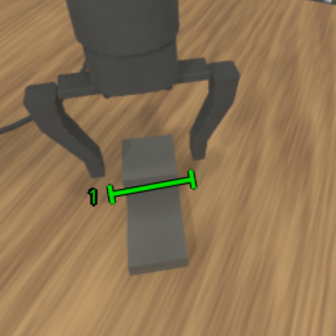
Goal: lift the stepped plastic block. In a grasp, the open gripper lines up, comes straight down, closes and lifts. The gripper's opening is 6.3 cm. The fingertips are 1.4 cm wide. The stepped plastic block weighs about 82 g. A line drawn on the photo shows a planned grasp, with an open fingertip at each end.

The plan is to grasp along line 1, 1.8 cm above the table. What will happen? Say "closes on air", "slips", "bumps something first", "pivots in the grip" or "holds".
holds
